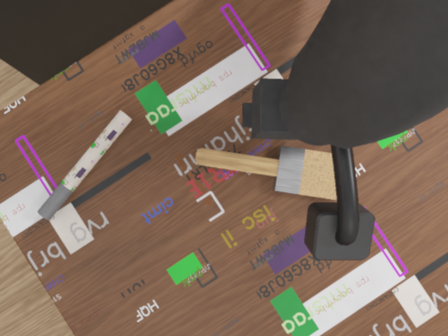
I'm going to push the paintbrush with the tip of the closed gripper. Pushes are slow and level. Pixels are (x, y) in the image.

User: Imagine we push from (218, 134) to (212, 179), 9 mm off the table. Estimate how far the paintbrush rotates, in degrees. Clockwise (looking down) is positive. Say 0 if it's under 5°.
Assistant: -20
